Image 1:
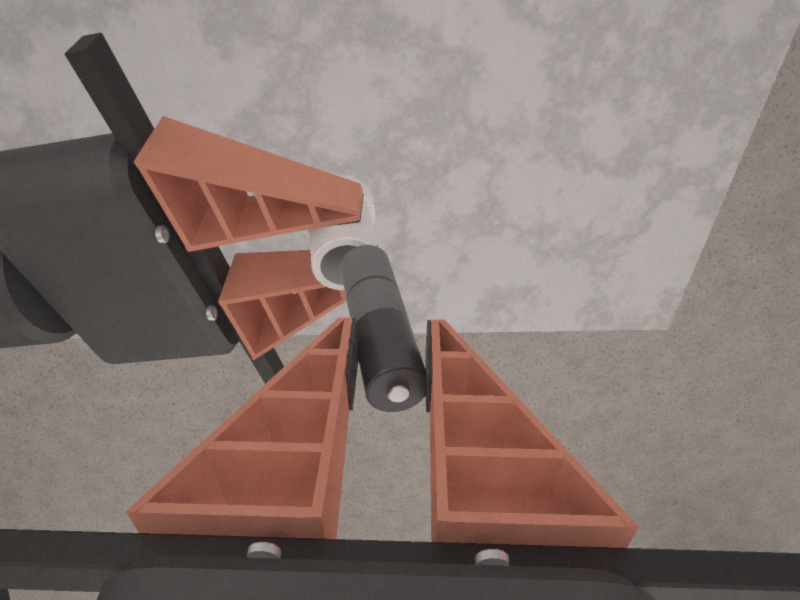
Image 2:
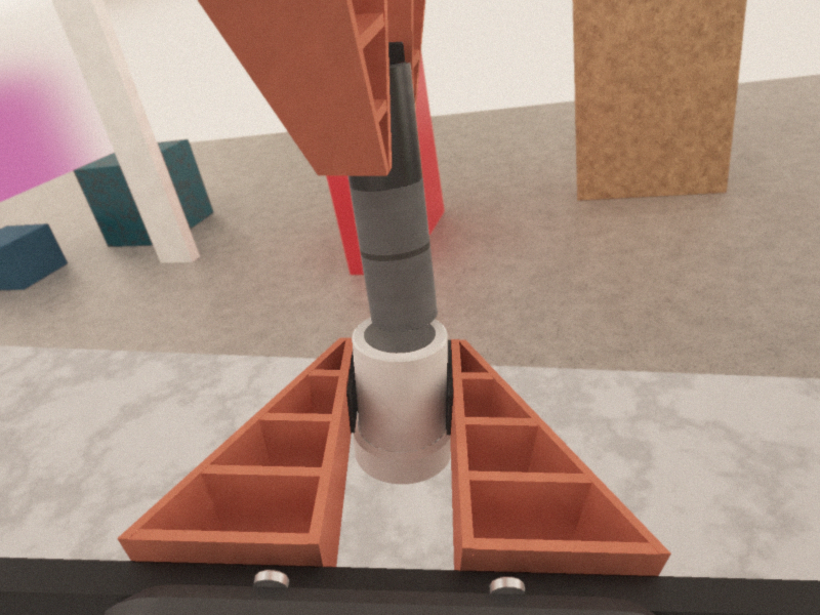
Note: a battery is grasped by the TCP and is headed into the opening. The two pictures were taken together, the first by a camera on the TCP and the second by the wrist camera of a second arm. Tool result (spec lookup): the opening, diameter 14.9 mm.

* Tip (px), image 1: (364, 265)
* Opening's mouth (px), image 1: (346, 265)
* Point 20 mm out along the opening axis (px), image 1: (352, 314)
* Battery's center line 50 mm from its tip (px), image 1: (398, 390)
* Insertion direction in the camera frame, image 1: [-0.15, -0.68, 0.72]
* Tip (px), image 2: (404, 317)
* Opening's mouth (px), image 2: (399, 333)
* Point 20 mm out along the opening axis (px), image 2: (396, 243)
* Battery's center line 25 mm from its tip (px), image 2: (389, 203)
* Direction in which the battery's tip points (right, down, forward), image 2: [0.12, 0.90, 0.42]
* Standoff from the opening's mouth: 1 mm
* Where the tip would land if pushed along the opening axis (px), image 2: (404, 320)
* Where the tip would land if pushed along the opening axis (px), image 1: (364, 263)

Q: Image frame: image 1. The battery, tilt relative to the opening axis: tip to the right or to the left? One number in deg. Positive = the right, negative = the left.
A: -3

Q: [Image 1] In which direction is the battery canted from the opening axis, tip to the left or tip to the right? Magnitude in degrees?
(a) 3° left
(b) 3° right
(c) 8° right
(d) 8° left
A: a

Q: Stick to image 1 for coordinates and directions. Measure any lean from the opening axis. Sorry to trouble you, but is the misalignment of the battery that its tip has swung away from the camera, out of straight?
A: Yes

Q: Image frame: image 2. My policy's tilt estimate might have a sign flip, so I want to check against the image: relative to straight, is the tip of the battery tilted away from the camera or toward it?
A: The tip is tilted toward the camera.

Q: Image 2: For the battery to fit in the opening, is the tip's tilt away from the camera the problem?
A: No
